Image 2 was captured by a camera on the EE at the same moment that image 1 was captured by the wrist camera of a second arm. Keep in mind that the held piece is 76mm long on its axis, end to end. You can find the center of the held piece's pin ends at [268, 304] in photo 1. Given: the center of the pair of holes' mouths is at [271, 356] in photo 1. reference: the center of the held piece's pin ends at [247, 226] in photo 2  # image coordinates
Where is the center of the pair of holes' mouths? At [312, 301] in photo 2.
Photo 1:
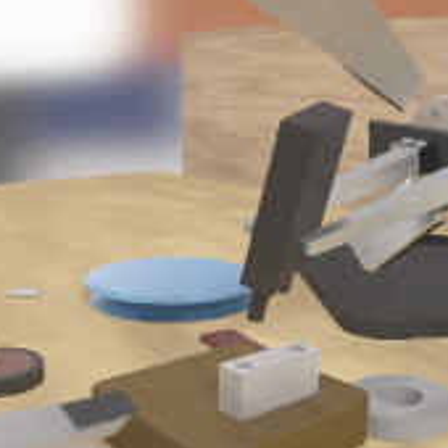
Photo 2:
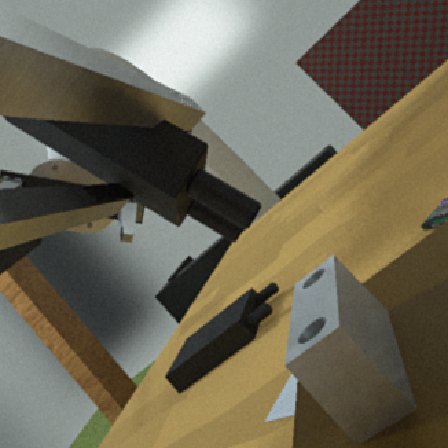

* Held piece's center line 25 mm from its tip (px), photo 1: [284, 246]
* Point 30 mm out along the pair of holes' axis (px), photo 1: [273, 282]
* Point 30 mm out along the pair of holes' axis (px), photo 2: [220, 202]
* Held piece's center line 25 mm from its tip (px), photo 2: [156, 172]
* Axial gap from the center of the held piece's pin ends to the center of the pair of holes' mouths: 21.6 mm
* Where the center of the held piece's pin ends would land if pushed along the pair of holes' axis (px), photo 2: [313, 297]
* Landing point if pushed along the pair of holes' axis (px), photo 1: [266, 357]

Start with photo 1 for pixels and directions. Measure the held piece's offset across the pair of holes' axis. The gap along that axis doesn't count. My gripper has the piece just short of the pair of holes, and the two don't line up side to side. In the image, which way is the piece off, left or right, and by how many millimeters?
Left, 1.7 mm

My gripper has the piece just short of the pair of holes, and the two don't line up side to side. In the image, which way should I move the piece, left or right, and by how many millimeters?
Right, 1.7 mm

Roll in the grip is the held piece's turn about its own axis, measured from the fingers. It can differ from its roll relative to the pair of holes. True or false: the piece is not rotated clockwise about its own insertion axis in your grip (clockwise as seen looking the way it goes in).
True

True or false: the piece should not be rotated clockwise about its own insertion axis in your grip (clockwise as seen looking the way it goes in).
False

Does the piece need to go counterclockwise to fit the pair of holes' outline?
No

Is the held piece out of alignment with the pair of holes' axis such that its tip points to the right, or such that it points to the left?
Left

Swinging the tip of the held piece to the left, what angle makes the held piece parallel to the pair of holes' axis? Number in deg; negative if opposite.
-12

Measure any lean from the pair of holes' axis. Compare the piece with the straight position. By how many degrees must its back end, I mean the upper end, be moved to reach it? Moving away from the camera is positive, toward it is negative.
+12°

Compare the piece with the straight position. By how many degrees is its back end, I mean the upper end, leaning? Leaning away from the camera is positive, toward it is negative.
-12°

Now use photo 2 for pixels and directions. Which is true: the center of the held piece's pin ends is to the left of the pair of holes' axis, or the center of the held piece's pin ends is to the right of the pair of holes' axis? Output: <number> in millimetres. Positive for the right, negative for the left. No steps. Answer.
0.8
